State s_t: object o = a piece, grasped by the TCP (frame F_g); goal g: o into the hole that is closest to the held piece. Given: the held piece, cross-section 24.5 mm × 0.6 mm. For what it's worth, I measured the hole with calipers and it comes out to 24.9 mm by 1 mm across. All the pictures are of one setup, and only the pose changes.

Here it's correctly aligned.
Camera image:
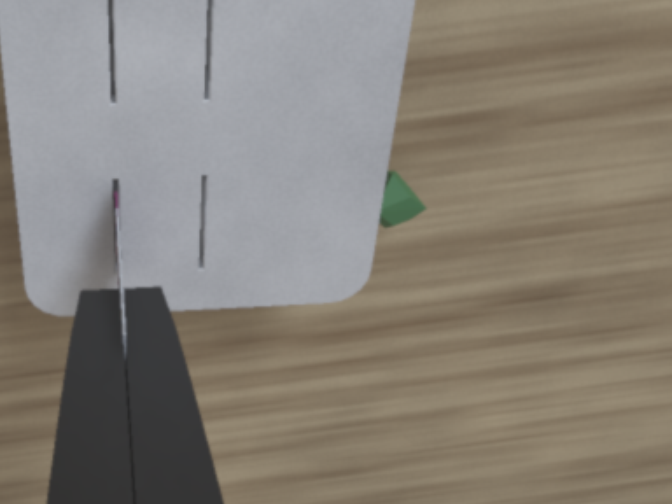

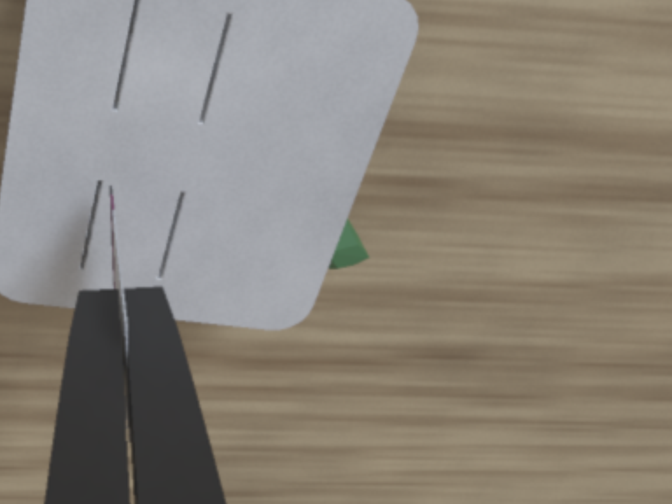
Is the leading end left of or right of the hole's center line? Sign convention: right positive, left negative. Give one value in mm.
+4.8
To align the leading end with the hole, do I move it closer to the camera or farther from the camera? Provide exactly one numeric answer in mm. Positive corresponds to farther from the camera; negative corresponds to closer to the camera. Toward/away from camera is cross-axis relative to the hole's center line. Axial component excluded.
+2.5
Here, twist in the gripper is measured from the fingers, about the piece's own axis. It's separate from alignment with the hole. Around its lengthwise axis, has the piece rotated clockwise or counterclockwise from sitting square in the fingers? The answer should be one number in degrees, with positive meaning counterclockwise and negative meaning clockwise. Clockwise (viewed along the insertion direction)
0
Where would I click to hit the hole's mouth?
(90, 226)
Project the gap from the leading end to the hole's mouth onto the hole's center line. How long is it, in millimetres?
6.3 mm

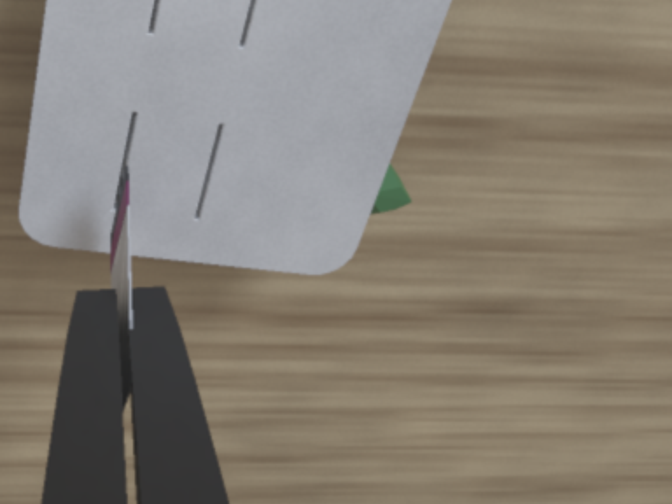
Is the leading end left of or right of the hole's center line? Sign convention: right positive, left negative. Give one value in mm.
-1.8
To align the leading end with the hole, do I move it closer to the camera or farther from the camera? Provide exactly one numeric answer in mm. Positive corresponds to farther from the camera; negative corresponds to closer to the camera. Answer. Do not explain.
-5.4
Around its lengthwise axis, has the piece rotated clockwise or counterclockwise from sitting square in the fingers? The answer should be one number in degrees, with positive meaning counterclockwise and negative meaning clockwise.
-8
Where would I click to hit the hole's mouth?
(124, 163)
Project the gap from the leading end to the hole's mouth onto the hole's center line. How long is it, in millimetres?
6.7 mm

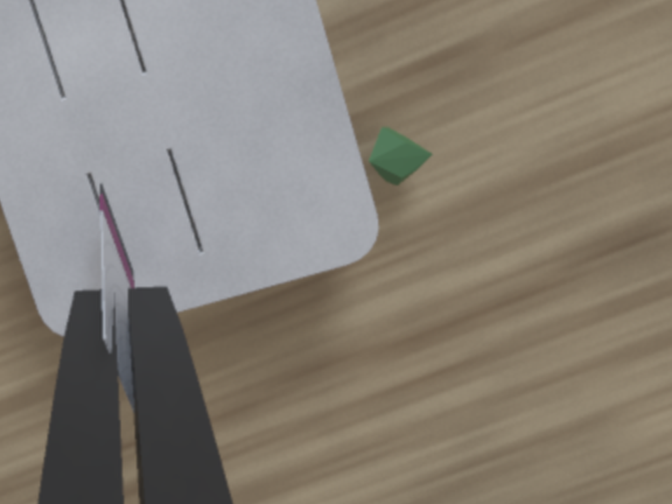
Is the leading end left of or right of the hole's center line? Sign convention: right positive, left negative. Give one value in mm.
+2.7
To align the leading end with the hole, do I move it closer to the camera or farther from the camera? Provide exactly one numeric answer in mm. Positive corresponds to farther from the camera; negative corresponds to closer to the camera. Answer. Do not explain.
+1.7
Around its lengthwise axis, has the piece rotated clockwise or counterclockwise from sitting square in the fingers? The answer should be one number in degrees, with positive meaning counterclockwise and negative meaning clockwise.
+15
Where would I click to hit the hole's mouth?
(105, 225)
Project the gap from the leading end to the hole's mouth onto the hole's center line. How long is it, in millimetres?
5.1 mm

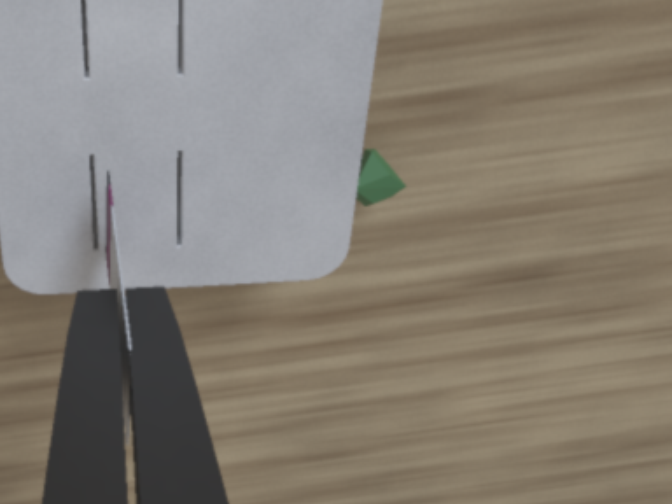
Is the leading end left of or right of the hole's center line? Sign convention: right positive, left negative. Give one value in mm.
+2.9
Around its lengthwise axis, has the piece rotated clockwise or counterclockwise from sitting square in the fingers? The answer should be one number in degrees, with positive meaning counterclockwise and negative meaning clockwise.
-2
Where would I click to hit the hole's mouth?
(93, 204)
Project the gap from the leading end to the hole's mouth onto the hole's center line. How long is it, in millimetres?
3.4 mm
